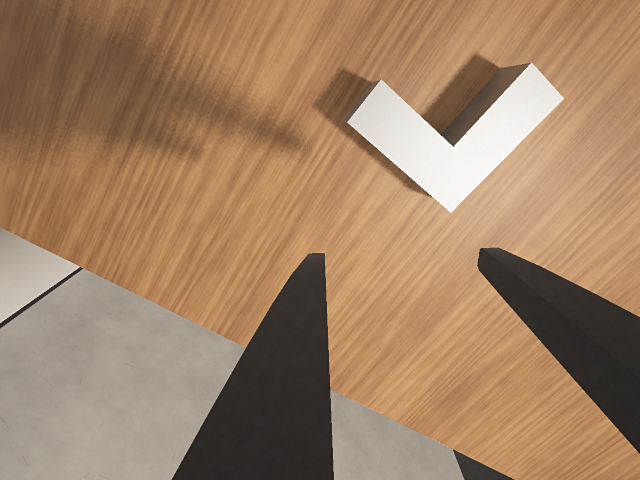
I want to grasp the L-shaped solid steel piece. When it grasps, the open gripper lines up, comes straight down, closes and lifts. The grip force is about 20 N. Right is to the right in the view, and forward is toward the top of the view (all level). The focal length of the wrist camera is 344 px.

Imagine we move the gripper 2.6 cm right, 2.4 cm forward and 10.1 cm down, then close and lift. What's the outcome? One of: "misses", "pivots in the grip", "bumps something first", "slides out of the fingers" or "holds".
bumps something first

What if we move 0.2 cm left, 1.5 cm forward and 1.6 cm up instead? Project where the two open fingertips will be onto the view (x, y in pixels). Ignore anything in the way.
(319, 239) and (504, 233)
